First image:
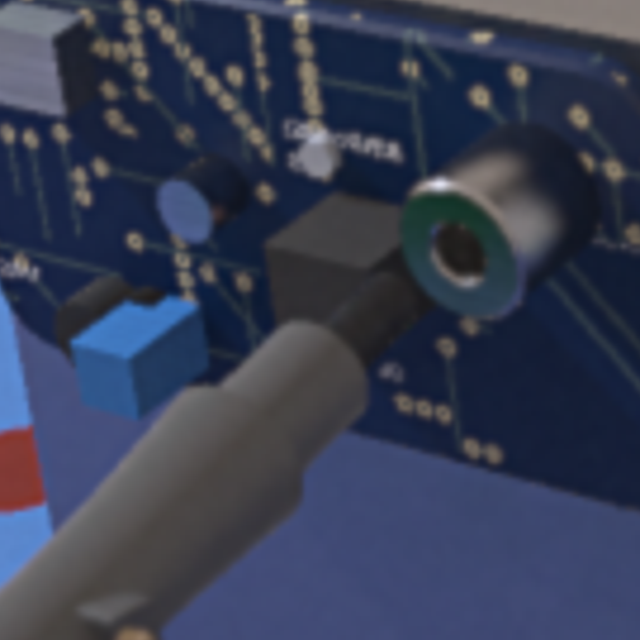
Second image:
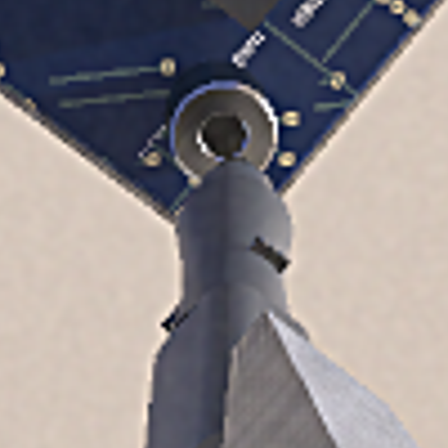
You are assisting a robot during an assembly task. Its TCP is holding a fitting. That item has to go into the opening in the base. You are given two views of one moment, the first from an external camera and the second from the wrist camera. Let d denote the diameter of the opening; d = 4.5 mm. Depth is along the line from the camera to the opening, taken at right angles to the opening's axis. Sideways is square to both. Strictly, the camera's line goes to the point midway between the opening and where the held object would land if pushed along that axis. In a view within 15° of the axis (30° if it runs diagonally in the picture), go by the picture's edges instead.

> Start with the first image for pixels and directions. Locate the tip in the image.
(394, 298)
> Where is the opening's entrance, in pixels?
(458, 253)
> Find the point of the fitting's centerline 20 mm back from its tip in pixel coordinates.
(224, 466)
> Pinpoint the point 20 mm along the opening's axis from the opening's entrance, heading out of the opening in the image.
(284, 392)
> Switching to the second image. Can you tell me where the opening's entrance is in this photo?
(224, 135)
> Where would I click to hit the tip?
(234, 175)
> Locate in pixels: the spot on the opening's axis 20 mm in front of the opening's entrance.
(240, 190)
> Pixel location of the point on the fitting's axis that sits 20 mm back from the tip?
(234, 235)
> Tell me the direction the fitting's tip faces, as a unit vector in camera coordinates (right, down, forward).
[0.00, -0.18, 0.98]
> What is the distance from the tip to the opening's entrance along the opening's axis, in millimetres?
9
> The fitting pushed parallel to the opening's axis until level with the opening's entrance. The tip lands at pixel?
(227, 152)
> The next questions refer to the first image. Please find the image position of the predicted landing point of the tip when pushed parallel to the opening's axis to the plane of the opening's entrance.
(468, 238)
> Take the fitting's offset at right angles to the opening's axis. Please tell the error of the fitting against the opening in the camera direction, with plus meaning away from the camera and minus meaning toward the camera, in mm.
-2 mm
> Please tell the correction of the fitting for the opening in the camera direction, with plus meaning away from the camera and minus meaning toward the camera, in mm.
+2 mm
